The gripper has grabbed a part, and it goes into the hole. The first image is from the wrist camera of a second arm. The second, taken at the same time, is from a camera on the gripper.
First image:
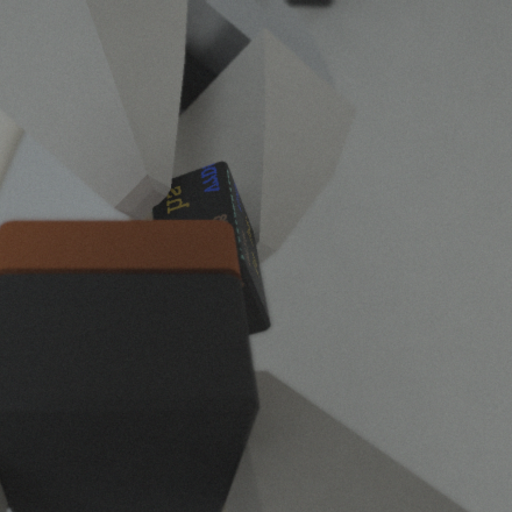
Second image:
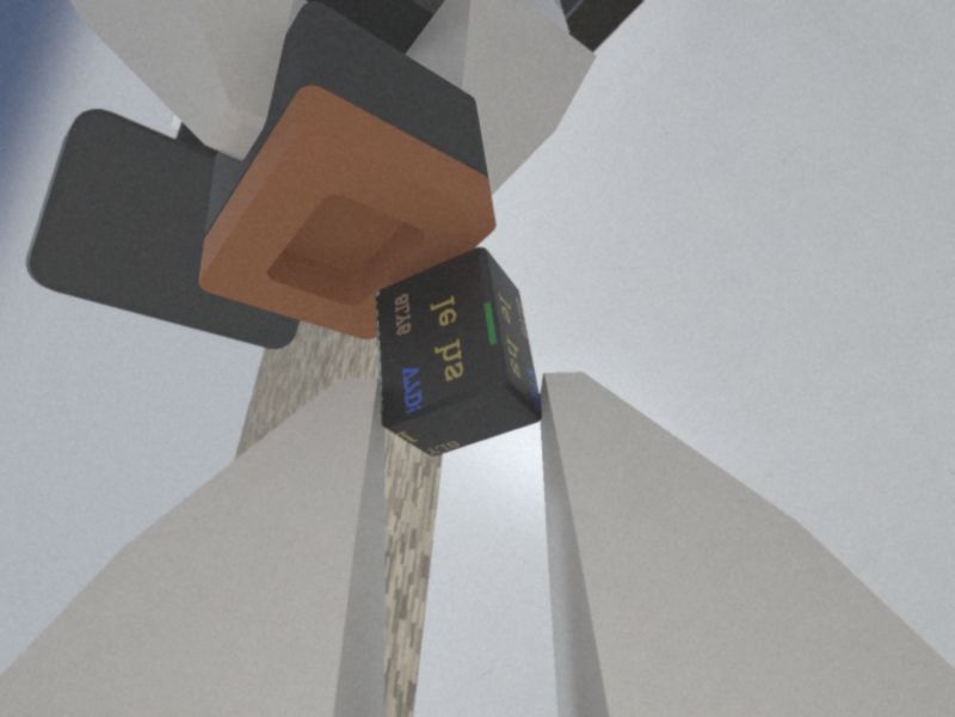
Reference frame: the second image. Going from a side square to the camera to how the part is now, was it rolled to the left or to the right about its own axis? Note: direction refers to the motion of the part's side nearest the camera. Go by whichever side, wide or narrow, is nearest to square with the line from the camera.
left

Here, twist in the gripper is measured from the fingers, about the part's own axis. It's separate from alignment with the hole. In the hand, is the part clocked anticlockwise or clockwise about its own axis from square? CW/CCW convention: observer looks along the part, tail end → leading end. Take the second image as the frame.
anticlockwise

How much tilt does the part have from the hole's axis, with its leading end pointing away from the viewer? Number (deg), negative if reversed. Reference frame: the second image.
1.2

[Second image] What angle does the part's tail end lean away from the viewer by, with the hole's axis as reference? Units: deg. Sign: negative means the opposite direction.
-1.2

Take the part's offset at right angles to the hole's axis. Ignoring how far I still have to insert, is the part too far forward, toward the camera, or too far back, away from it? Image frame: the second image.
It's too far back.

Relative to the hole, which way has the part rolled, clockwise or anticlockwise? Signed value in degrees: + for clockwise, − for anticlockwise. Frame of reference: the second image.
24.4
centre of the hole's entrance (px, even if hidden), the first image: (116, 307)
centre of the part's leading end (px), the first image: (216, 309)
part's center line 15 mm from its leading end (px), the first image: (206, 234)
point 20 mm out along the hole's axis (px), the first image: (116, 203)
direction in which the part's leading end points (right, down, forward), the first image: [0.02, 0.81, -0.59]
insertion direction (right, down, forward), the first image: [0.01, 0.82, -0.57]
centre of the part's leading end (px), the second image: (448, 290)
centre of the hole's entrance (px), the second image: (344, 255)
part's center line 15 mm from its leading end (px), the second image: (459, 385)
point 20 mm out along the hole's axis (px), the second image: (345, 392)
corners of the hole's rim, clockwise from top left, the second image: (330, 189), (430, 233), (356, 308), (262, 277)
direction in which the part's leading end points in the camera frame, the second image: [-0.12, -0.84, 0.53]
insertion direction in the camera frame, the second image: [-0.11, -0.85, 0.51]
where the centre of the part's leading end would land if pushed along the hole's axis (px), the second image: (446, 276)
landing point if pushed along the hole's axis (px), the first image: (218, 322)

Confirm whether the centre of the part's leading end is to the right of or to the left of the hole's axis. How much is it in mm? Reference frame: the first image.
13.5 mm right

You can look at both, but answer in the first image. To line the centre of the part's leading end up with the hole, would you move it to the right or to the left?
left
